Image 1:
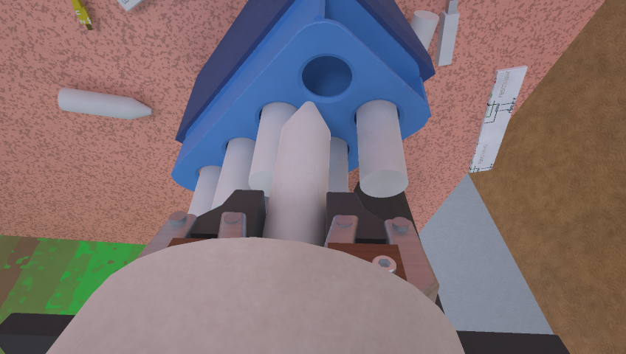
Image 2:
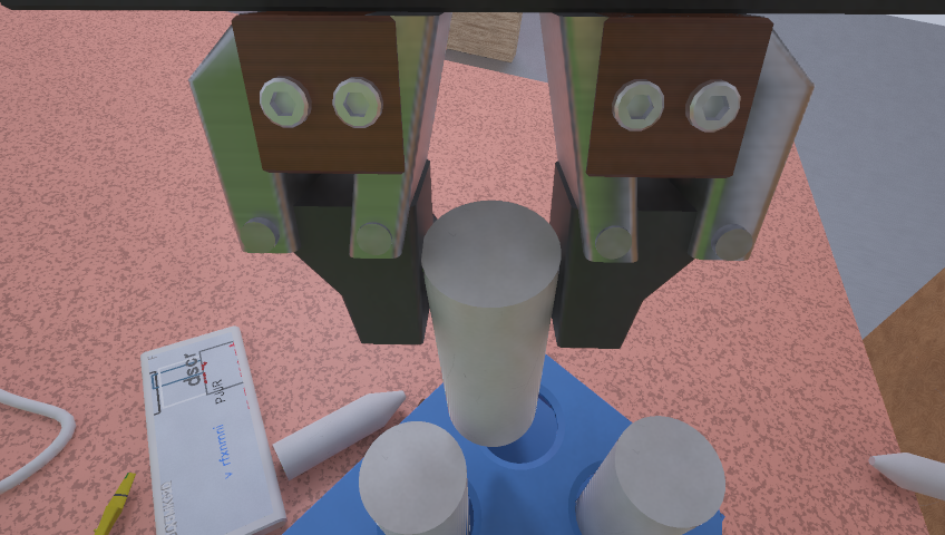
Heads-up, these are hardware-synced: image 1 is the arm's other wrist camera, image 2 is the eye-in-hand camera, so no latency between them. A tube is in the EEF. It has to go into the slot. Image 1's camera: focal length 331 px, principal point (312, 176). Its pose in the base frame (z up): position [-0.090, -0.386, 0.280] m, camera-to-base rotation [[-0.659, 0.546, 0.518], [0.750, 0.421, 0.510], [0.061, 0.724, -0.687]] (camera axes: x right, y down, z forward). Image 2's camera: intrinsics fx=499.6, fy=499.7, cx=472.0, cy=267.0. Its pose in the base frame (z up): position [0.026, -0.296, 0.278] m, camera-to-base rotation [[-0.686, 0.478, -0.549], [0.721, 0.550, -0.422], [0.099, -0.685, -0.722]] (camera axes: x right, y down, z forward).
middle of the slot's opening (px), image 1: (326, 80)
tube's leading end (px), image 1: (309, 105)
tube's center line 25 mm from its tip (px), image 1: (304, 146)
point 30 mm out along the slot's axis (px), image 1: (325, 127)
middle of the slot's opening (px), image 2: (517, 420)
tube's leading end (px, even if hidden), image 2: (492, 431)
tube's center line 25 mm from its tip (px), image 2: (491, 390)
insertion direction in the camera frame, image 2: [0.01, 0.60, 0.80]
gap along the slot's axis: 9.9 mm
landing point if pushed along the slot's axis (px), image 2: (491, 443)
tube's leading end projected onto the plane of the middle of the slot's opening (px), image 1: (310, 91)

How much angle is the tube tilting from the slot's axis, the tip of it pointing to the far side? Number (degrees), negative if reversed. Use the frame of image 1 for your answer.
1

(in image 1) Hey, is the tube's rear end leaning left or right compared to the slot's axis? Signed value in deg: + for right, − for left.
-2

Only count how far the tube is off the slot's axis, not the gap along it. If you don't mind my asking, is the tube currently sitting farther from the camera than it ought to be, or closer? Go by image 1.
farther

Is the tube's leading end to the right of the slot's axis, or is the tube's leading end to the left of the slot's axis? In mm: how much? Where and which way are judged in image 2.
left, 6.6 mm

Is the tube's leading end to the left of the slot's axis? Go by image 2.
yes
